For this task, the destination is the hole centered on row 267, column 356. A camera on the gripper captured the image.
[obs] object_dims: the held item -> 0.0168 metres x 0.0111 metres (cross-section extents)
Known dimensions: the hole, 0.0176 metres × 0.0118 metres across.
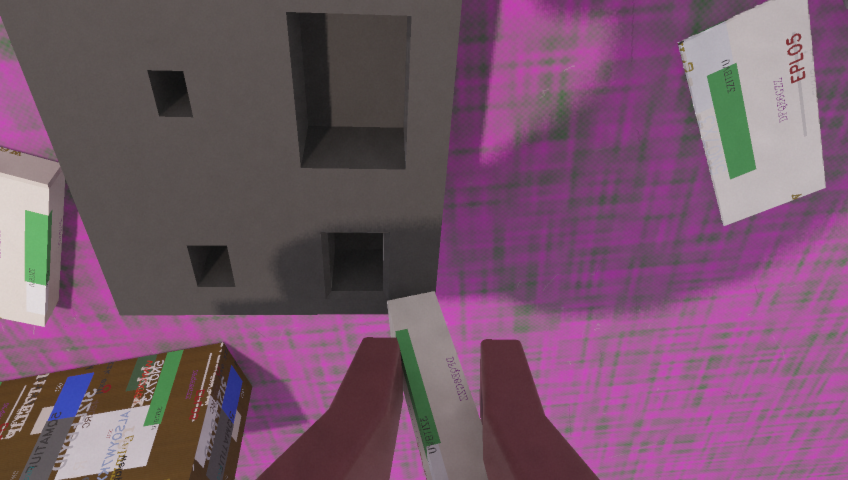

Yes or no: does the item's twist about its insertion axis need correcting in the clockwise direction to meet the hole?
Yes
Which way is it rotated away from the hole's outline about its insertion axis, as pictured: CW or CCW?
CCW
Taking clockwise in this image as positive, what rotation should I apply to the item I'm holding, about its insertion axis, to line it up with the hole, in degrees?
+5.1°
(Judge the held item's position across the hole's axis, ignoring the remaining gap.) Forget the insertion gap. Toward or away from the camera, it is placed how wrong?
Too far away from the camera
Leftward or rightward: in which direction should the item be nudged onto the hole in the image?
Leftward
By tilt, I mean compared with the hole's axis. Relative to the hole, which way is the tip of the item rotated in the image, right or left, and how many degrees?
Left, 10.8 degrees
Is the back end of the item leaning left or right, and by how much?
Right, 10.8°
